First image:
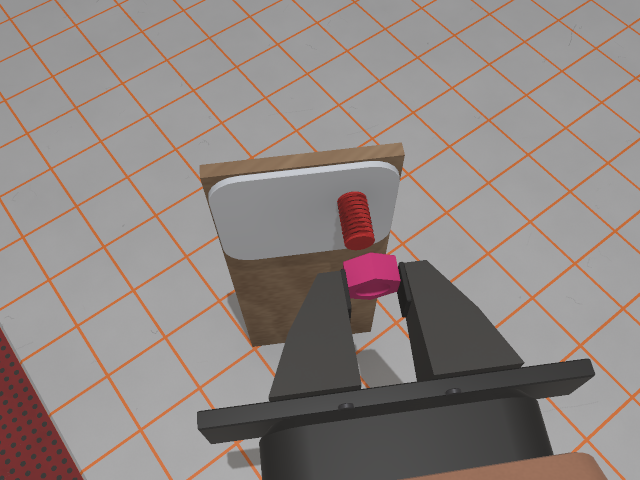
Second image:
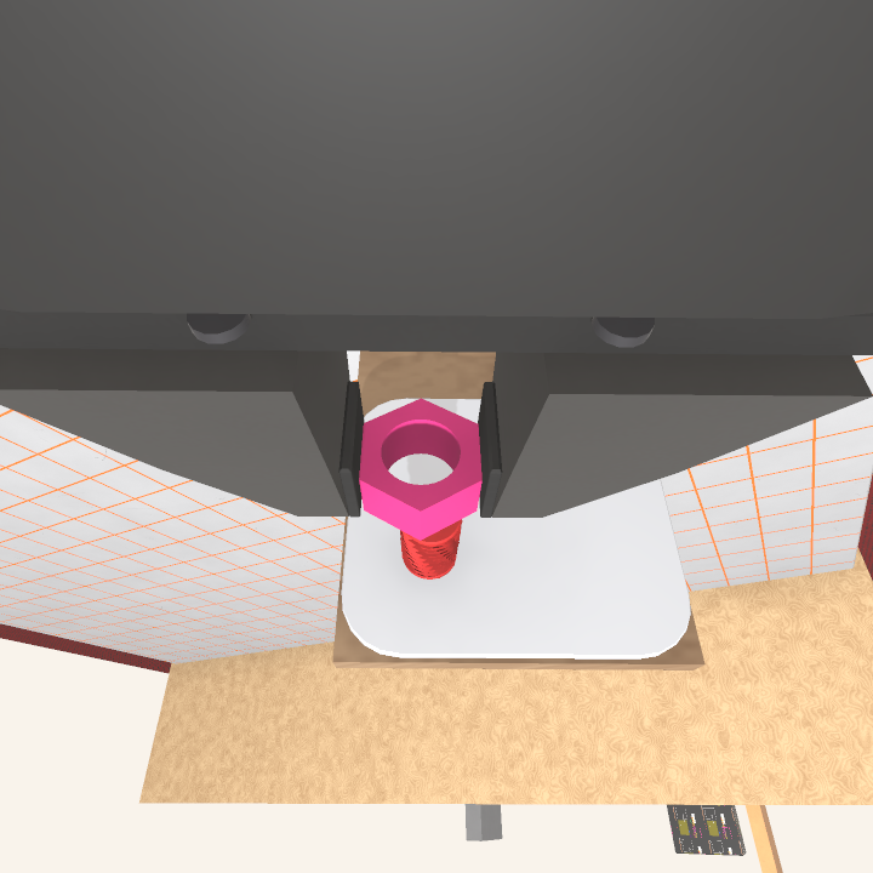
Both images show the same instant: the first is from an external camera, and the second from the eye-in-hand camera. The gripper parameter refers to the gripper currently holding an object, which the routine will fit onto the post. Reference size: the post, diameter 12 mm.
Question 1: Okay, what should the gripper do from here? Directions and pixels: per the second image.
Tilt the object's tail end 3.4° closer to the camera, pivoting on its leading end. Shift the object 2 mm right and 2 mm closer to the camera. Then slide it straight on.
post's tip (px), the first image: (359, 243)
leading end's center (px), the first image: (368, 264)
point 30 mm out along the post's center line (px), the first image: (373, 318)
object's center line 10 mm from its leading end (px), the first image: (372, 289)
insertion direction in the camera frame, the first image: [-0.13, -0.87, 0.47]
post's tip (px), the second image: (431, 514)
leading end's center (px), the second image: (420, 483)
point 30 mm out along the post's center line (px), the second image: (434, 424)
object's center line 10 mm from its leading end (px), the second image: (420, 451)
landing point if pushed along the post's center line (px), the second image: (420, 503)
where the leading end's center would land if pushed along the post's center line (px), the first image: (364, 245)
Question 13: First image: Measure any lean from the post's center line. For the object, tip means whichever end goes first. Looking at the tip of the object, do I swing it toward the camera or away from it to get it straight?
Away
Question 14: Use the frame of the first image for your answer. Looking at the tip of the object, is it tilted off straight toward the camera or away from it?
Toward
